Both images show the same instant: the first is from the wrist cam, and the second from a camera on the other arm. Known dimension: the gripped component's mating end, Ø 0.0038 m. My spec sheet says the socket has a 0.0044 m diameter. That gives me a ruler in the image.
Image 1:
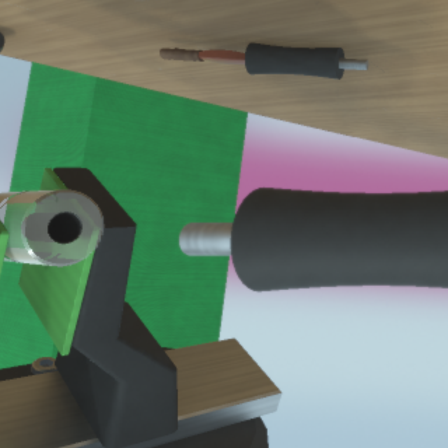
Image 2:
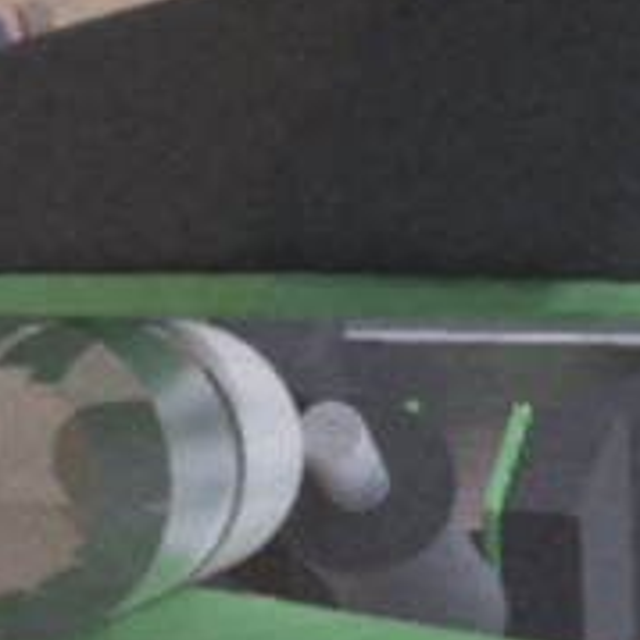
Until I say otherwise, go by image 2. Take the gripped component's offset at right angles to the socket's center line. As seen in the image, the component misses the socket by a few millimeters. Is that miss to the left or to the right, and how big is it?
To the right, 0.9 mm

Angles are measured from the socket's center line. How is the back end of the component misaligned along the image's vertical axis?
Tilted down

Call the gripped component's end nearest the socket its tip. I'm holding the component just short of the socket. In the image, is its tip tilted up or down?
Up
